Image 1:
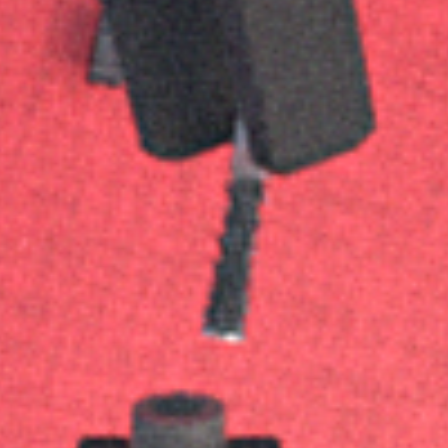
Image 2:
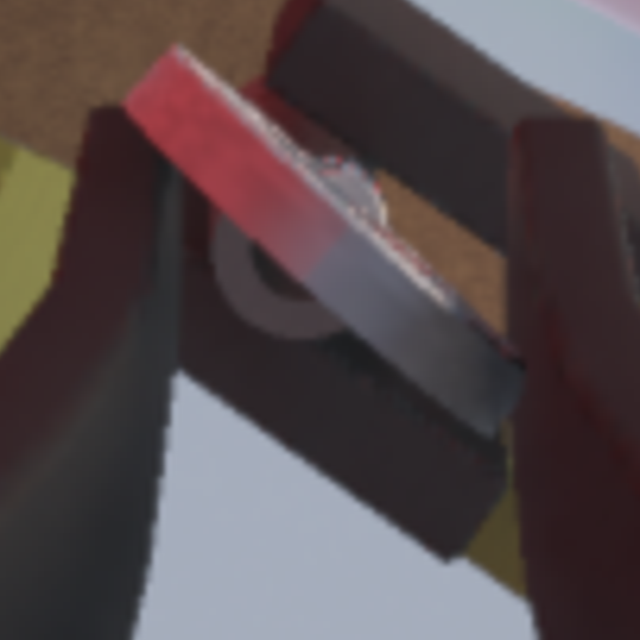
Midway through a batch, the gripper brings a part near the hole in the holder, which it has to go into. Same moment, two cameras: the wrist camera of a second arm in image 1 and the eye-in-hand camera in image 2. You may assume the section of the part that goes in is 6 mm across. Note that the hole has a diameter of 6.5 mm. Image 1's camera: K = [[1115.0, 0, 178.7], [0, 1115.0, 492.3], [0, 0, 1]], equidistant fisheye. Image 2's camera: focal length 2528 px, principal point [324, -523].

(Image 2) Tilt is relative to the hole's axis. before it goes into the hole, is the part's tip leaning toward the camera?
no

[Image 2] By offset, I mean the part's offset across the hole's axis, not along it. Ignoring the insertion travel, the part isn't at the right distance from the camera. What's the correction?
Move it farther from the camera.

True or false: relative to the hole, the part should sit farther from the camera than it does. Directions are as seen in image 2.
True

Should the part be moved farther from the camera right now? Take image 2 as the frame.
Yes

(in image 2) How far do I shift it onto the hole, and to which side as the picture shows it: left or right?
2.1 mm to the left

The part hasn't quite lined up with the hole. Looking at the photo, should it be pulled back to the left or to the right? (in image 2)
It should be pulled back to the left.
